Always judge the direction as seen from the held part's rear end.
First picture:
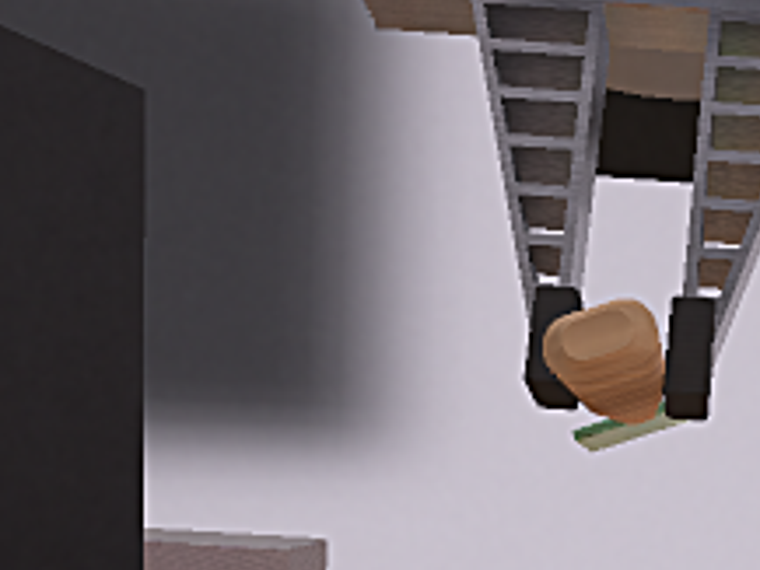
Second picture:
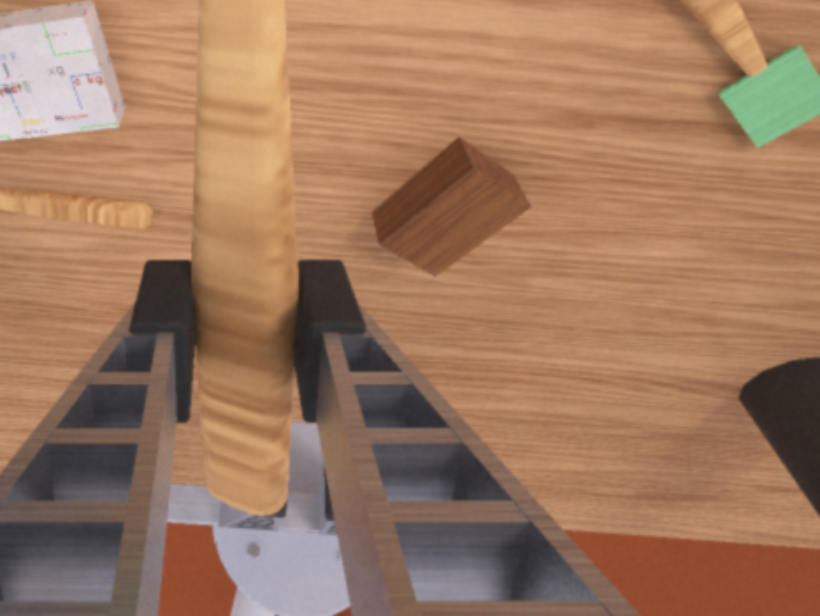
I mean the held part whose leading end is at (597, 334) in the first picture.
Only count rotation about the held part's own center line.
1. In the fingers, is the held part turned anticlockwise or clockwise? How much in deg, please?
23° clockwise
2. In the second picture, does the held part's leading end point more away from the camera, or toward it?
Away
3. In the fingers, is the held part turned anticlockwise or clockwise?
Clockwise
